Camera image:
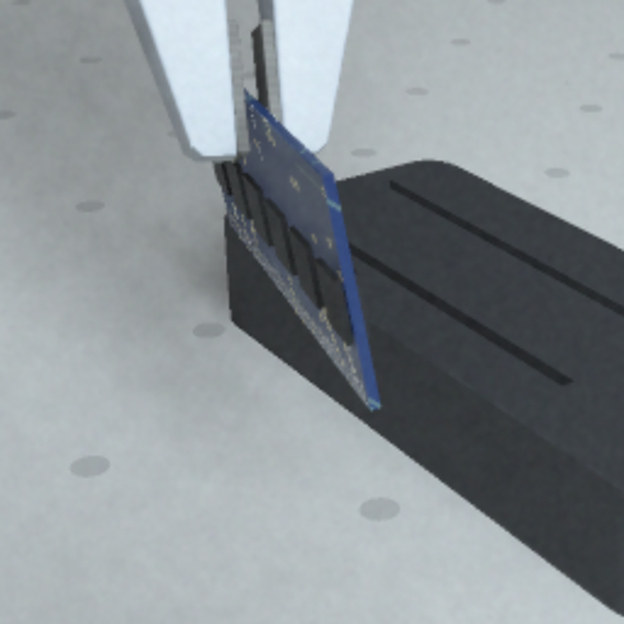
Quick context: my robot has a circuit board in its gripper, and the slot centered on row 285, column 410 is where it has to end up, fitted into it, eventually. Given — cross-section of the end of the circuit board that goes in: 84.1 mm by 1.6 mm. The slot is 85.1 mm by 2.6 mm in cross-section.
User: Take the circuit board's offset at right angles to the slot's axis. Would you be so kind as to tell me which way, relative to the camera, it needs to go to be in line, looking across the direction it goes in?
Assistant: Away from the camera
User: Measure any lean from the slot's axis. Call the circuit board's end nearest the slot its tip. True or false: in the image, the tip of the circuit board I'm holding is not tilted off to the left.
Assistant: True
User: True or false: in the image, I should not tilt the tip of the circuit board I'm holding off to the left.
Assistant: False
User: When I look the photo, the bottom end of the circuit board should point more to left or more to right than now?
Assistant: left
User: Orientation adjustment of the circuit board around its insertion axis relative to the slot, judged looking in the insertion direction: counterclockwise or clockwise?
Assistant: counterclockwise
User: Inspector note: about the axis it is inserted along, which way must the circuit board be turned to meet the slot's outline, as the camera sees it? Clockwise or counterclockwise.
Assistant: counterclockwise
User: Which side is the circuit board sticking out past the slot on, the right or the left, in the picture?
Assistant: left
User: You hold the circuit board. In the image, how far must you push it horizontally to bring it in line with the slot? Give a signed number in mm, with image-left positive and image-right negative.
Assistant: -19.4 mm
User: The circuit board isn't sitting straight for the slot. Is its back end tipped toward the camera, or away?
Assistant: Away
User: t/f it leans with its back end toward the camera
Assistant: false
